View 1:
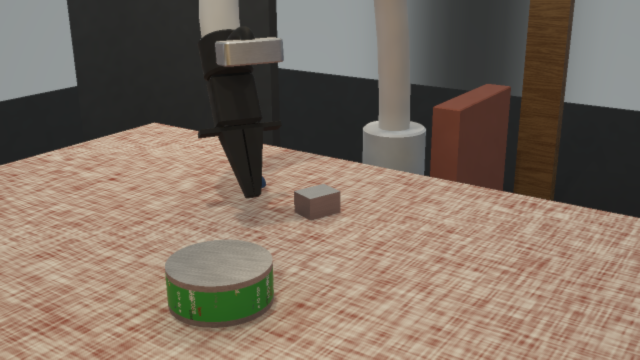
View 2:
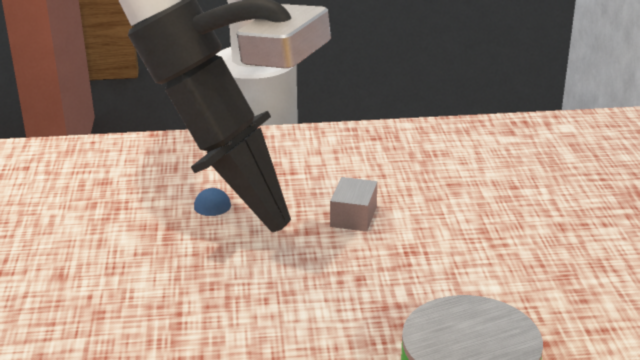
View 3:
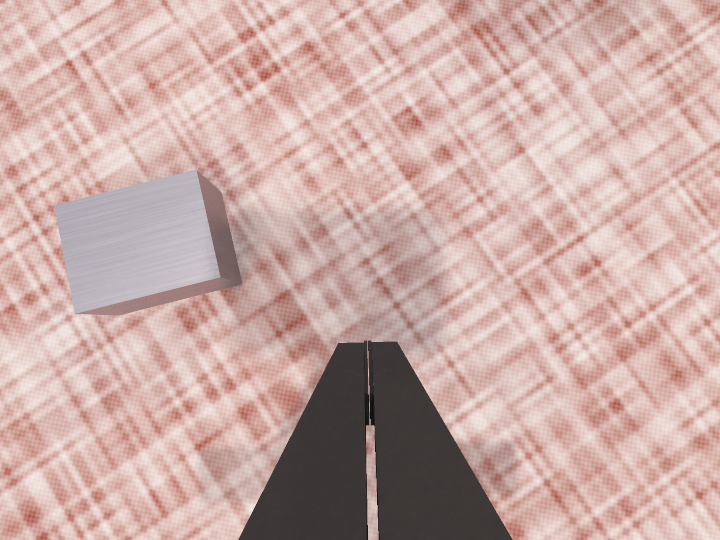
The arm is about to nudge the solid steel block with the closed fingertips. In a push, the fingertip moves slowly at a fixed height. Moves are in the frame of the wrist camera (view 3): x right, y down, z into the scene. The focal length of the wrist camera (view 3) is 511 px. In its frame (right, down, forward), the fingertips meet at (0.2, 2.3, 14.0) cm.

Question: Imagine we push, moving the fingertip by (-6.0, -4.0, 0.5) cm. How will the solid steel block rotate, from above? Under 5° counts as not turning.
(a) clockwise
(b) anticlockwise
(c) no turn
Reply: b
